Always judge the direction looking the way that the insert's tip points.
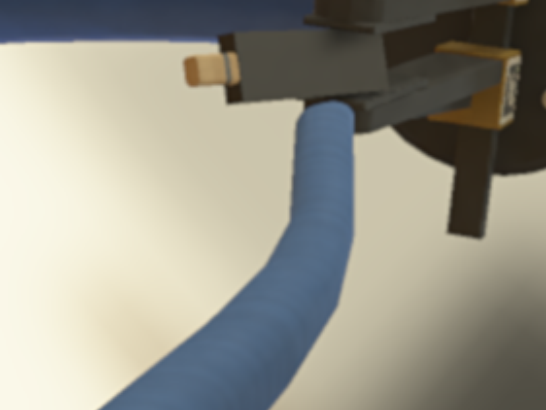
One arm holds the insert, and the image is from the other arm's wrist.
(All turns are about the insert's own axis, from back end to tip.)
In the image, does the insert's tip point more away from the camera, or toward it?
Toward
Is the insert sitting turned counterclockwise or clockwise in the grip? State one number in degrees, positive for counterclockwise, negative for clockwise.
-17.1
